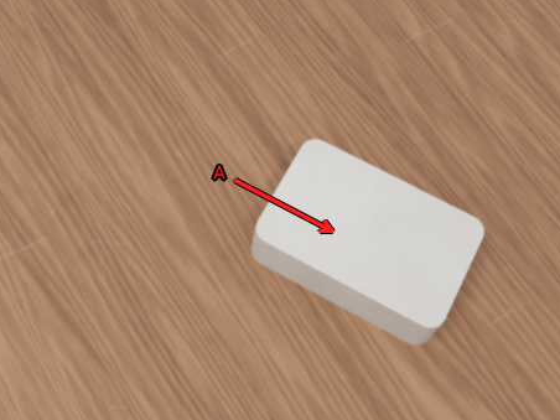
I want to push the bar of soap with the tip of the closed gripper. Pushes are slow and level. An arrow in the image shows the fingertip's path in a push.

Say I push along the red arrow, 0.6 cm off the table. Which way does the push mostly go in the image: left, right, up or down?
right

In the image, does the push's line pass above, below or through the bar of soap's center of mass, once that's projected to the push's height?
Through it

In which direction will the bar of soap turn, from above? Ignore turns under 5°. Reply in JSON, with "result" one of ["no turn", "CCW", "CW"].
{"result": "no turn"}
